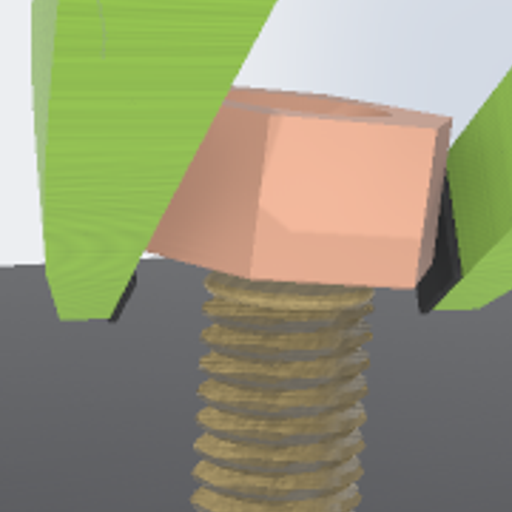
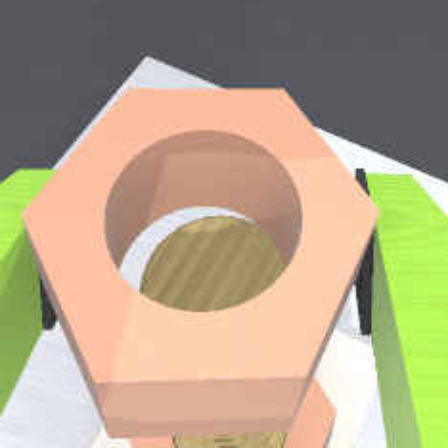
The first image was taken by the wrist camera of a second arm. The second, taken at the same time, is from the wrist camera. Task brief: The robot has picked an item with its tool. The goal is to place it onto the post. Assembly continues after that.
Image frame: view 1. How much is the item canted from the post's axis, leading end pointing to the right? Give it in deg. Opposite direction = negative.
-4

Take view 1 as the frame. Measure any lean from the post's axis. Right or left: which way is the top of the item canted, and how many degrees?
Right, 4 degrees

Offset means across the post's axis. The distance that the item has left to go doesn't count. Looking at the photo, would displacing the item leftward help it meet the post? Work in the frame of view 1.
No

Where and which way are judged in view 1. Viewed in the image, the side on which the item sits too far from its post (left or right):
Left

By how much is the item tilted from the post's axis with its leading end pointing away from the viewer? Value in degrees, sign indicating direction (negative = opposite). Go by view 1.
-1

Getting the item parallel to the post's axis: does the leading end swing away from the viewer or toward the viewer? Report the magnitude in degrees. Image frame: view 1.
1° away

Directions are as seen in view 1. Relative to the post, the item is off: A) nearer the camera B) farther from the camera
A
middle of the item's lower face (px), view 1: (280, 256)
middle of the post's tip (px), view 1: (289, 279)
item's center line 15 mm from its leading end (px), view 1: (294, 144)
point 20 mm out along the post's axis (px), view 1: (298, 131)
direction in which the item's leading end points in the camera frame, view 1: [-0.11, 0.97, 0.22]
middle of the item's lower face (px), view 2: (202, 284)
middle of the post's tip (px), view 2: (217, 284)
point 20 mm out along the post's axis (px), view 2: (211, 216)
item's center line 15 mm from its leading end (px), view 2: (204, 233)
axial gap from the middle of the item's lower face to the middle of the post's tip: 3.5 mm
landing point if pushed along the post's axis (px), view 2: (204, 294)
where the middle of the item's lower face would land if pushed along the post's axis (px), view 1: (278, 281)

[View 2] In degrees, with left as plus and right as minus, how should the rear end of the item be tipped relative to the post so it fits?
+4°

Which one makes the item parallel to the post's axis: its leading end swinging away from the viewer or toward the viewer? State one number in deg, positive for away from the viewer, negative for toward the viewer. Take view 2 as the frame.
-1
